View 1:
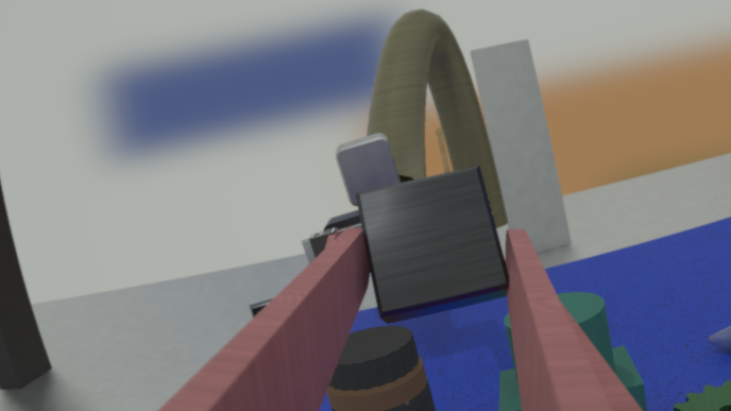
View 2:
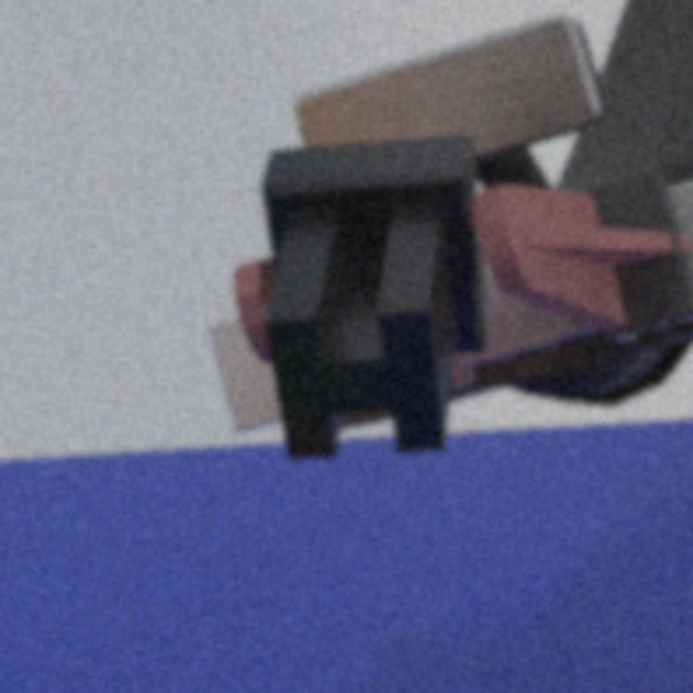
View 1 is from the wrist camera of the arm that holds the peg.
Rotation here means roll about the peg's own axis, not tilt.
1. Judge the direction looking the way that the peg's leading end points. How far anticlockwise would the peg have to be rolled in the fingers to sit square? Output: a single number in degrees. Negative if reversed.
-14
